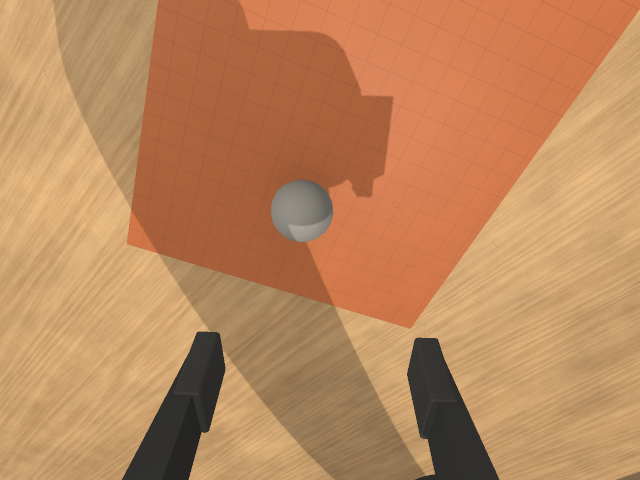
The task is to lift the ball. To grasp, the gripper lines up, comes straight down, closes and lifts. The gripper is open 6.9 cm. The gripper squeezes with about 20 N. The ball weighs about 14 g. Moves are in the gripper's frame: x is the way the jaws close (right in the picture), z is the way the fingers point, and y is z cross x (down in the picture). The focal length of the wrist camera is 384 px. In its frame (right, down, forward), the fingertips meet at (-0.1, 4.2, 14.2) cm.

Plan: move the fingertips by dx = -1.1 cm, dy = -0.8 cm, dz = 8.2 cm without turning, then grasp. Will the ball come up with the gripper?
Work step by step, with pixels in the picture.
Open fingertips: (236, 221) and (364, 225)
Their height above the table: 3.3 cm
Way in: clear.
The fingers overlap it by 0.3 cm from their tips.
They meet a corner or a slope.
That's too steep for friction to hold.
Answer: No

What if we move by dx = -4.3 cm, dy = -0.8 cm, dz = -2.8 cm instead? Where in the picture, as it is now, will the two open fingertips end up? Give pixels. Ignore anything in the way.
(50, 403) and (284, 410)

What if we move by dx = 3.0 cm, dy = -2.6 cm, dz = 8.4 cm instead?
(313, 190) and (446, 194)

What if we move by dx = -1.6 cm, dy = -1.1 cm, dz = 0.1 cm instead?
(176, 326) and (369, 331)

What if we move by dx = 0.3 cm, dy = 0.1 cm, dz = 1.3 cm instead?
(237, 327) and (410, 332)
